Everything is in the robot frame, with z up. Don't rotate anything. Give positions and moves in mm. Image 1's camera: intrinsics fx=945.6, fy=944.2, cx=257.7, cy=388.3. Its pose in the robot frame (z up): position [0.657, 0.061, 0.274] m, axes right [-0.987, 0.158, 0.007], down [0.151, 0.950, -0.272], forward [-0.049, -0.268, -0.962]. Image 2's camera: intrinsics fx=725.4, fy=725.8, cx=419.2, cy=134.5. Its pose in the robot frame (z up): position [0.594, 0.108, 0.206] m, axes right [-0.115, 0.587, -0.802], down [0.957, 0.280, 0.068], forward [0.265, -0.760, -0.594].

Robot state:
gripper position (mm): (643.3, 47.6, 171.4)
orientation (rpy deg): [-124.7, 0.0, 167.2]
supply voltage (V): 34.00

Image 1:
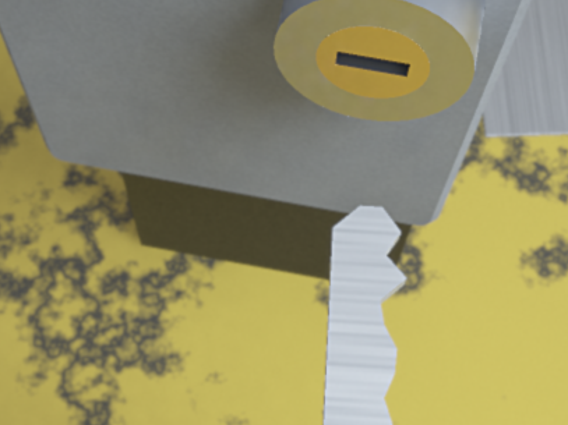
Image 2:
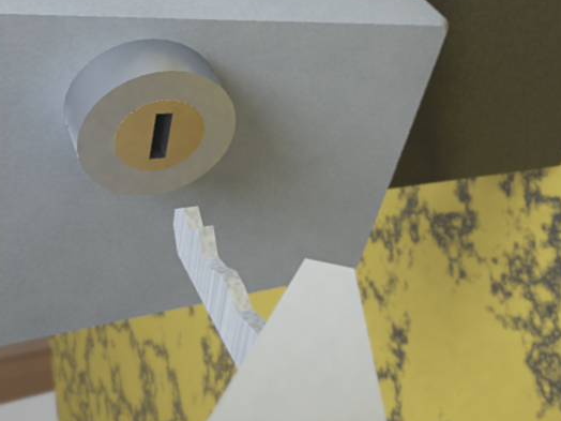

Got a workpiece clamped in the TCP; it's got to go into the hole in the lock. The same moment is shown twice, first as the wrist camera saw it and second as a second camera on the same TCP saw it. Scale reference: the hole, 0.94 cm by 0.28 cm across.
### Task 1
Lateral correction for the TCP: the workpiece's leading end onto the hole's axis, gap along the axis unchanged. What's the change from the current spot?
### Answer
(2.7, -1.0, -3.9)
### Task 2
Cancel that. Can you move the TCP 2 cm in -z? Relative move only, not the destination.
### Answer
(0.0, 0.0, -20.0)
